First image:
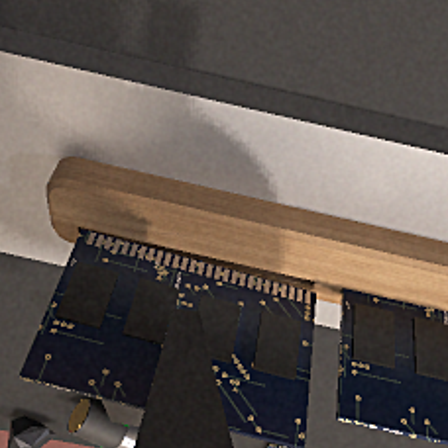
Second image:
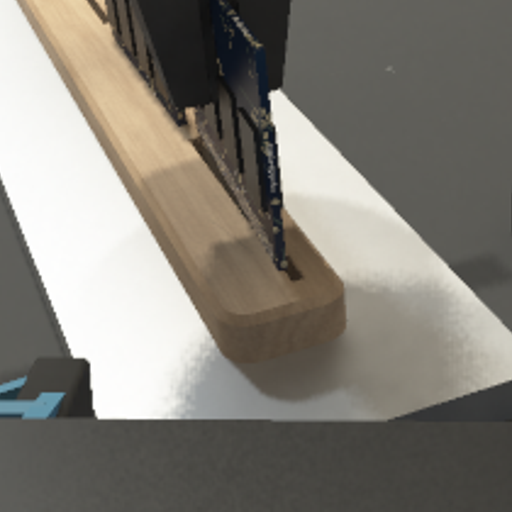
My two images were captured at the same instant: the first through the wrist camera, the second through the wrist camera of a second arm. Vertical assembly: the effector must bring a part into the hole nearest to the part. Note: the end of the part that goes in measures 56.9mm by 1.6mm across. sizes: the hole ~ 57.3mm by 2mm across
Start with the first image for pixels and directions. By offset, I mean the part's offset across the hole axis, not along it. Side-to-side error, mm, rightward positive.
1 mm
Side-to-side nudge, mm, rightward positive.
-1 mm
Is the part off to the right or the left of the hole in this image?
The right
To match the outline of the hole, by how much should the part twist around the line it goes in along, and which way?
Anticlockwise, 4°.
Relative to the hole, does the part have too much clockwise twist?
Yes.
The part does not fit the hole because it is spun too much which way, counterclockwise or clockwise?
clockwise
